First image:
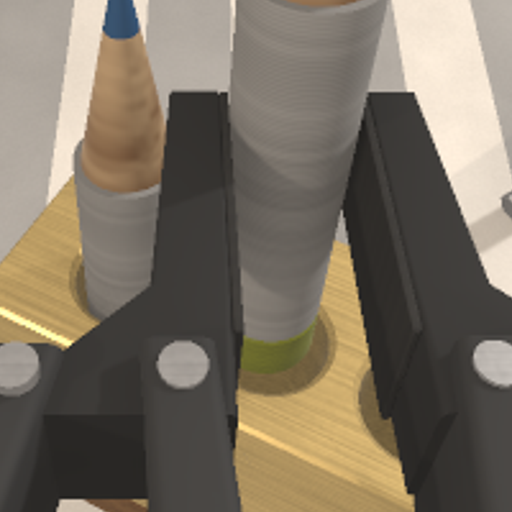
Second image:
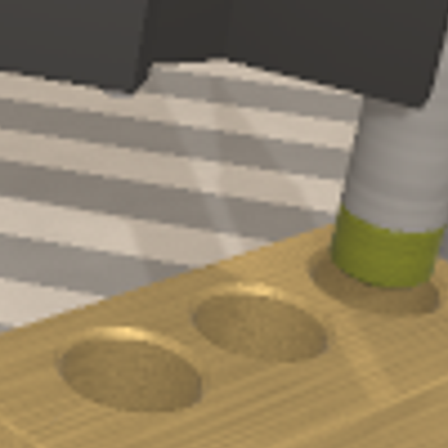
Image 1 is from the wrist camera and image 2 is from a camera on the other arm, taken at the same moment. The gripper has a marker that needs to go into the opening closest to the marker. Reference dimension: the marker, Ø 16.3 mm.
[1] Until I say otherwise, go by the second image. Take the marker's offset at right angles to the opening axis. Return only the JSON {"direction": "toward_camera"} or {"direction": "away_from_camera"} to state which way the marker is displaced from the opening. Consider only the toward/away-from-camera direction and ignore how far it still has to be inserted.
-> {"direction": "away_from_camera"}

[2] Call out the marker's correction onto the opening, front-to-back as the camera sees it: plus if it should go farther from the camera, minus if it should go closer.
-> -1.5 mm

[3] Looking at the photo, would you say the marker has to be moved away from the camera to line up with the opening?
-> No
